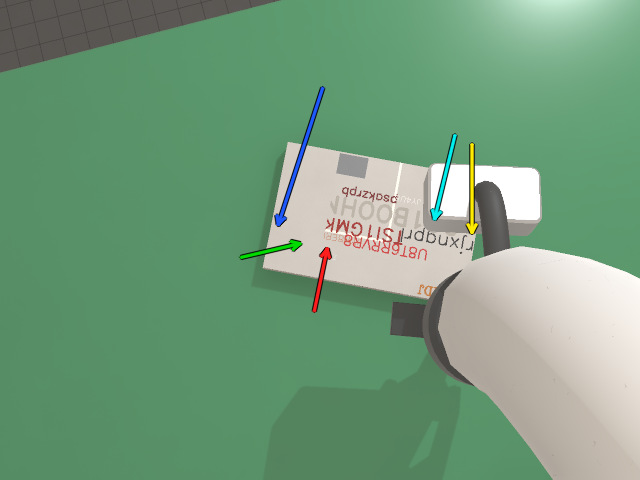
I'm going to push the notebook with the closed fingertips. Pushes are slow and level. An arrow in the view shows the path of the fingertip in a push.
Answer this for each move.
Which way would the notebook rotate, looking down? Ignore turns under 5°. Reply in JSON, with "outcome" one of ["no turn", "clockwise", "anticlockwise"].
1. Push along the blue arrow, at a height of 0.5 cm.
{"outcome": "anticlockwise"}
